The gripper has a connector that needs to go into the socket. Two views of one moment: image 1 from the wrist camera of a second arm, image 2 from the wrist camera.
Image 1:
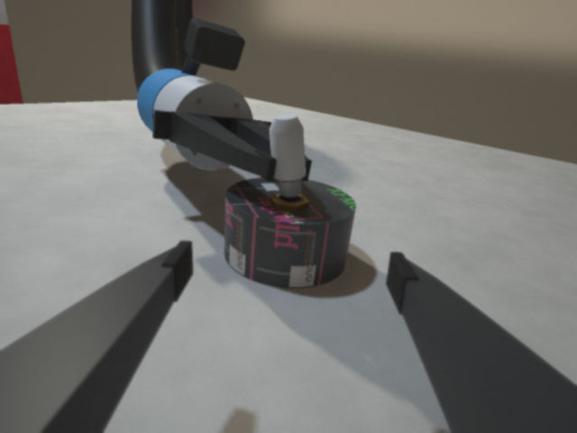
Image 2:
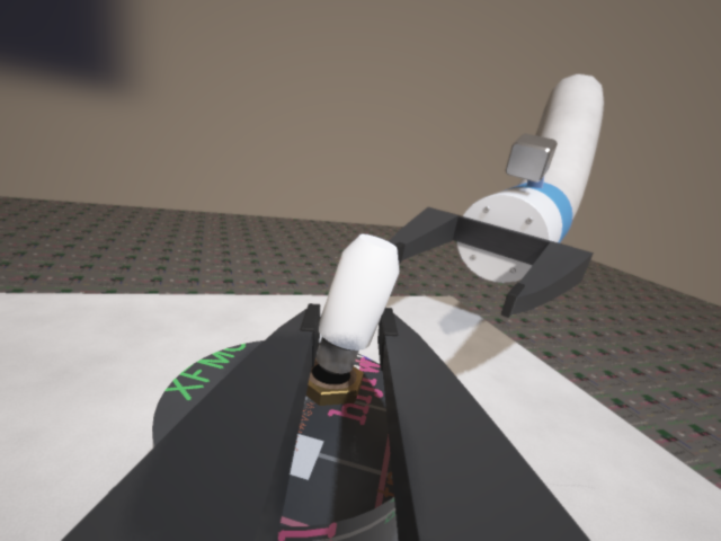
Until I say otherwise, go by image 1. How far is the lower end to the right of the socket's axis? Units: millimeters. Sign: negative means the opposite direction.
0
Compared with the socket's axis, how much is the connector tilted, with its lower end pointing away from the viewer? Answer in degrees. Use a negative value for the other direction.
6
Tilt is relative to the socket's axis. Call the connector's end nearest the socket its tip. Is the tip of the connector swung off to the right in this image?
Yes.
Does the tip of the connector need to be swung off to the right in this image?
No.
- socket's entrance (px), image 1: [289, 198]
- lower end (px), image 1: [290, 194]
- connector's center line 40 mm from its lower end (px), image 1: [286, 133]
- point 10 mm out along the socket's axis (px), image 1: [291, 183]
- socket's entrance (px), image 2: [331, 373]
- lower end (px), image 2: [332, 365]
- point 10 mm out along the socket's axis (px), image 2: [334, 349]
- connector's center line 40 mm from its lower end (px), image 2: [368, 269]
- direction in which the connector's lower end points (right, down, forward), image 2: [-0.32, 0.89, 0.32]
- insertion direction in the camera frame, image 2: [-0.14, 0.94, 0.32]
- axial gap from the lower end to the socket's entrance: 3 mm
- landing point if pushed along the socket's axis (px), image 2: [331, 371]
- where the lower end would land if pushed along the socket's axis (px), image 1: [290, 198]
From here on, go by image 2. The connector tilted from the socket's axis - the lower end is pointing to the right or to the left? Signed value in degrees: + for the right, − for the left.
-10
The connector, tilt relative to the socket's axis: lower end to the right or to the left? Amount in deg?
left, 10°
